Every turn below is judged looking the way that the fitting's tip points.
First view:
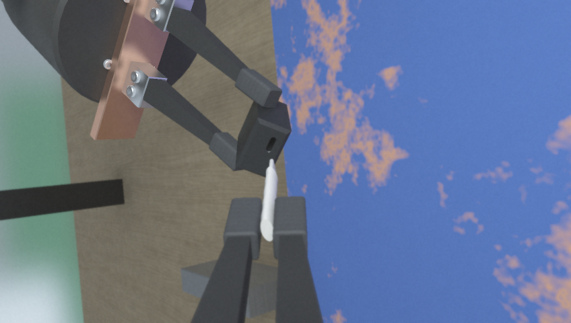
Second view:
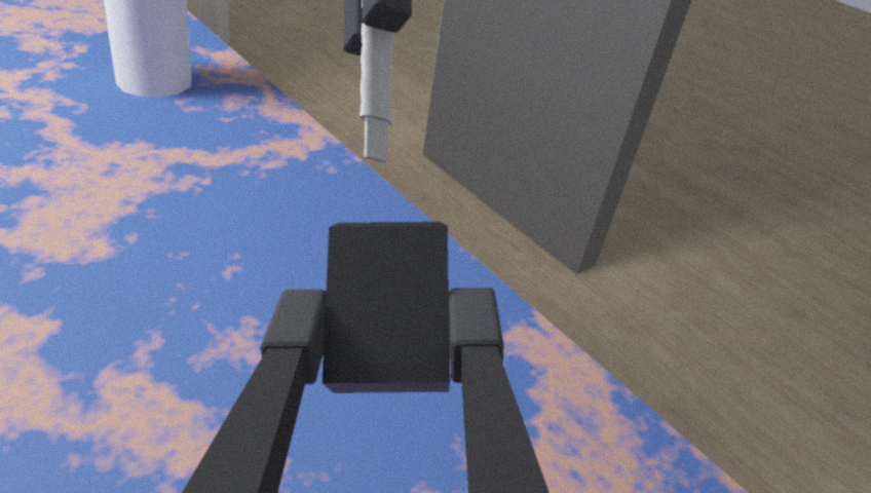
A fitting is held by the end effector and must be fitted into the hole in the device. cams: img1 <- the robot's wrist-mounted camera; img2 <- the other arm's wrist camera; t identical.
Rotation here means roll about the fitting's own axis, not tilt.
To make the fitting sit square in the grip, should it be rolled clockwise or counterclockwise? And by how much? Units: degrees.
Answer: clockwise, 9.4°

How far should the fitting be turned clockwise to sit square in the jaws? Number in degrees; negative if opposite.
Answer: 9.4
